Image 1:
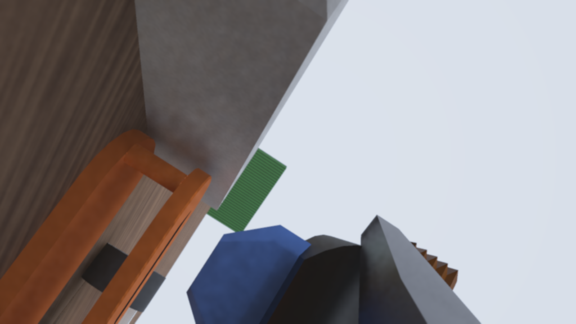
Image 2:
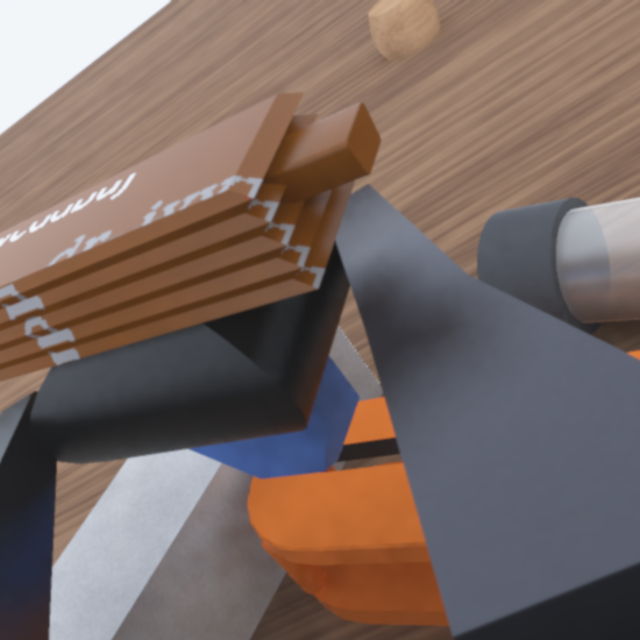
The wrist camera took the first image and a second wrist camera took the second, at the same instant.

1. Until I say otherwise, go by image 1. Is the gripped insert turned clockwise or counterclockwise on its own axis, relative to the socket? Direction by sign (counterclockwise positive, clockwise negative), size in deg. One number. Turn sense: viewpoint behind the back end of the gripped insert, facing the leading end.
0

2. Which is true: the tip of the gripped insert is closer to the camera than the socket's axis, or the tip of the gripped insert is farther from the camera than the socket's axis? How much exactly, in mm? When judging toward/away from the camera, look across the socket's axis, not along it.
11.7 mm closer

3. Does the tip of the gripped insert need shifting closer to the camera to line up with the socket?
no

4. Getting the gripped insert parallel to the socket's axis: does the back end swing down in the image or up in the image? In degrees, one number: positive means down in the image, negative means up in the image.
0

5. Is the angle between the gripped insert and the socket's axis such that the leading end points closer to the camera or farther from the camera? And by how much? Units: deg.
0°
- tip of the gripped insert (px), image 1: (205, 263)
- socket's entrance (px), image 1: (151, 269)
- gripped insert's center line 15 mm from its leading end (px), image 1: (260, 297)
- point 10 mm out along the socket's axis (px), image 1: (185, 290)
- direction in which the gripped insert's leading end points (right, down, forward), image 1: [-0.83, -0.55, -0.08]
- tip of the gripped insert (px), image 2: (293, 469)
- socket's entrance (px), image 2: (392, 450)
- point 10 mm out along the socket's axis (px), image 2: (361, 409)
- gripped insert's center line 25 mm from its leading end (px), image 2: (198, 358)
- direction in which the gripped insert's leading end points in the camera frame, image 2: [0.59, 0.69, 0.43]
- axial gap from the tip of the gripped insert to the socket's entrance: 10.1 mm
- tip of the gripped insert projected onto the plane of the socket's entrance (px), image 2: (326, 509)
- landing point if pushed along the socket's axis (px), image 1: (167, 239)
